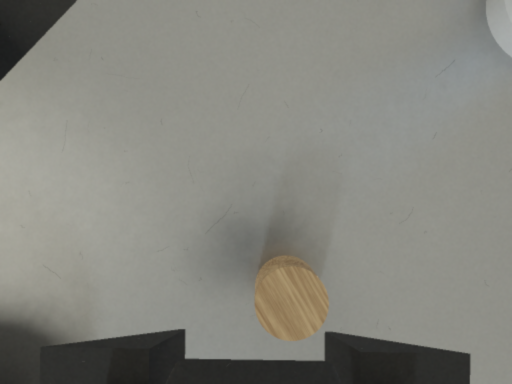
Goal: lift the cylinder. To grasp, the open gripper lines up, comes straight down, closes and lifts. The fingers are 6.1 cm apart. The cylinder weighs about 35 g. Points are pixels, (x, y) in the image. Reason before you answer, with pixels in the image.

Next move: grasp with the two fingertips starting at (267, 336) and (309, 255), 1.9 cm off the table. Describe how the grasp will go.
Way in: clear.
The fingers overlap it by 1.7 cm from their tips.
Width at the pads: 4.4 cm
Once gripped, the pads press on it head-on.
Weight: about 35 g
Center of mass: (288, 294), 0.1 cm horizontally from the middle of where it's gripped
The pads can hold that.
Answer: It's held firmly, and lifts cleanly.
